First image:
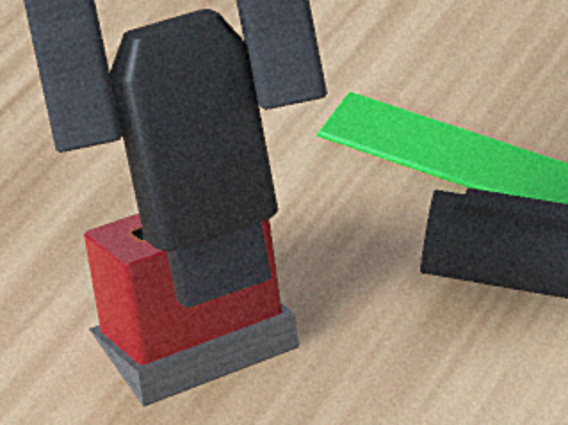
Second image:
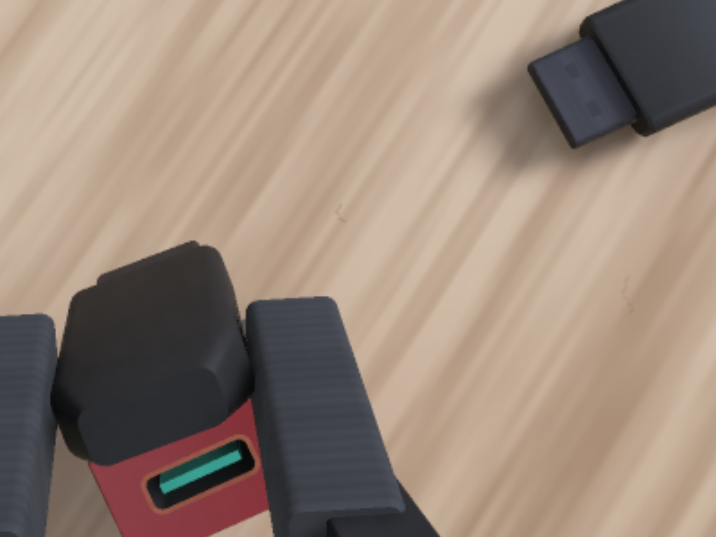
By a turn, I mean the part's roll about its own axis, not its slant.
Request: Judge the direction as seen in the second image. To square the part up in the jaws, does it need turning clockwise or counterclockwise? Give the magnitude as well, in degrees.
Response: clockwise, 17.6 degrees

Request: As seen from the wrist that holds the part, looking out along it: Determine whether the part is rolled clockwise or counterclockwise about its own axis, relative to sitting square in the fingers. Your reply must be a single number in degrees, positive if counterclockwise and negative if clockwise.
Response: +17.6

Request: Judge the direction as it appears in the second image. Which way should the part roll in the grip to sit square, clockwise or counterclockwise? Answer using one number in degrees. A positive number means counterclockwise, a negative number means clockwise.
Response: -17.6
